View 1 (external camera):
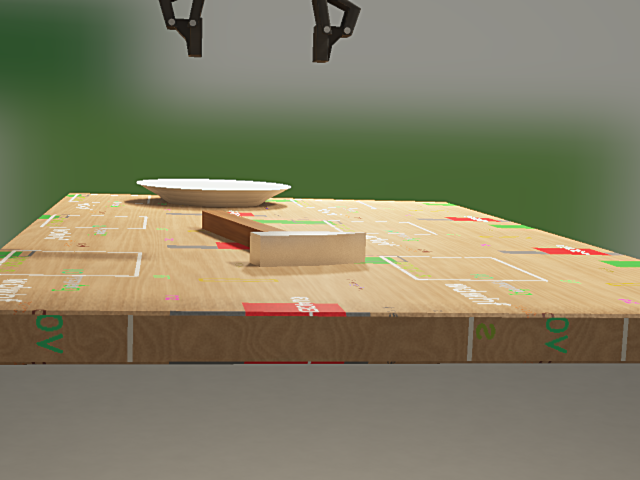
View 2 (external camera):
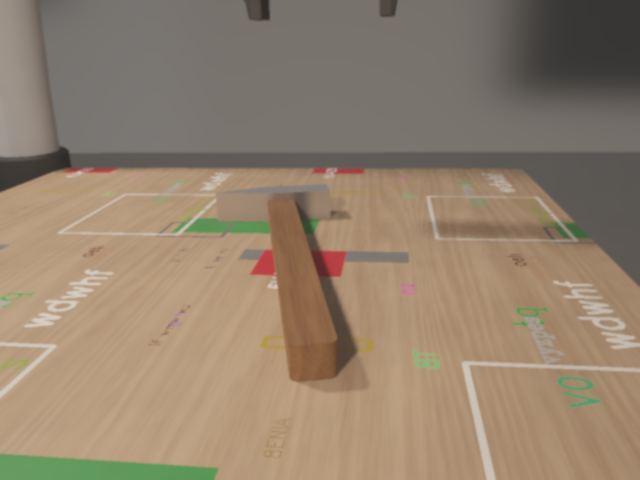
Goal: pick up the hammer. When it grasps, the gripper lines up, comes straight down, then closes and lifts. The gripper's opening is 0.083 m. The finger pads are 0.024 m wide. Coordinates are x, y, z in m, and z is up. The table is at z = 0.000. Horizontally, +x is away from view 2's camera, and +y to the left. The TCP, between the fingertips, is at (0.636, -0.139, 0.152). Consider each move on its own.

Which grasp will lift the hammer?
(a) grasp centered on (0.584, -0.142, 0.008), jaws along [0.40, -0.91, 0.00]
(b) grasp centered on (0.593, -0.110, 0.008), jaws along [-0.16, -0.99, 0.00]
(b)

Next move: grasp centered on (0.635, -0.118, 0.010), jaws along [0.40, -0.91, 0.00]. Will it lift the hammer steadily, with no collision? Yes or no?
Yes

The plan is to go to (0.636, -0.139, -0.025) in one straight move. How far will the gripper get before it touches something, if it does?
About 0.129 m

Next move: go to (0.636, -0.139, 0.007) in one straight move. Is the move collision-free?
No.

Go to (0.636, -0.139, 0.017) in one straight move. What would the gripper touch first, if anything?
The hammer
